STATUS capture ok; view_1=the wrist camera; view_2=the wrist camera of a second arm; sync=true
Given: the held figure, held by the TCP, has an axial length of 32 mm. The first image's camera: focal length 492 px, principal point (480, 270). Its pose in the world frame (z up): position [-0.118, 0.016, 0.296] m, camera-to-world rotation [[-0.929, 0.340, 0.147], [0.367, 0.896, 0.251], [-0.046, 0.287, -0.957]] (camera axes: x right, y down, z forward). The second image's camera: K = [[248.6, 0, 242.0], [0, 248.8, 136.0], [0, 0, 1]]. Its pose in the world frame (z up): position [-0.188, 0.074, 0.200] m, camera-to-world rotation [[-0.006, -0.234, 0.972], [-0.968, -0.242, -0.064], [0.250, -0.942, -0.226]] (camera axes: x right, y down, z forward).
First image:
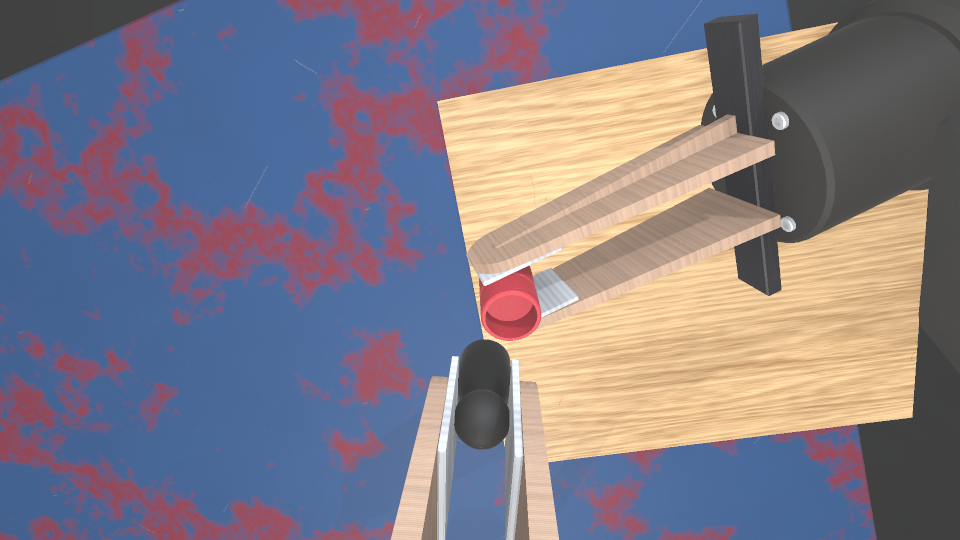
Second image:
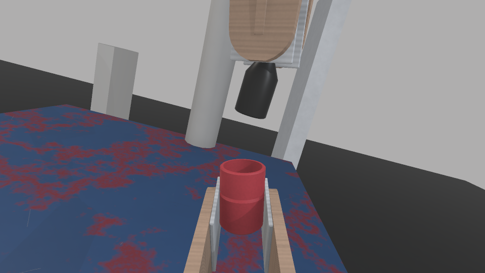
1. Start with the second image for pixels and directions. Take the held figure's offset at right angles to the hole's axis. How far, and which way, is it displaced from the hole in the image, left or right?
2 mm right
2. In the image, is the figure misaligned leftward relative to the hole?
No
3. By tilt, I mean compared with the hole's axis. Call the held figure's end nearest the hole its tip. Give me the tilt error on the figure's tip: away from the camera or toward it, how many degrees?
Away from the camera, 2.0°
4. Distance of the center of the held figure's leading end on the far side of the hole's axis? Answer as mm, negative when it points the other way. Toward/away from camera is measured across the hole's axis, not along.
8
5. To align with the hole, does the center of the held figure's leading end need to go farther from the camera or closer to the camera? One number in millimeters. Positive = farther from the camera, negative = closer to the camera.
-8
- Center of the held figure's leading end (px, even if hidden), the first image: (485, 362)
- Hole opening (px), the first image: (511, 317)
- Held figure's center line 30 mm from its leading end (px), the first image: (481, 430)
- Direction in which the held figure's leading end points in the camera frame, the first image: [0.03, -0.24, 0.97]
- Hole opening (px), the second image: (242, 165)
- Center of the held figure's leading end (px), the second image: (249, 114)
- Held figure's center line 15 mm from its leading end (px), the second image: (261, 75)
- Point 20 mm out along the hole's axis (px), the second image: (244, 111)
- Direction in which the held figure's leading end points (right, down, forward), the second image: [-0.29, 0.92, 0.25]
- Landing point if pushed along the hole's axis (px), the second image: (248, 159)
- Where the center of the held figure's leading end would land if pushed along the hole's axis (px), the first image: (482, 319)
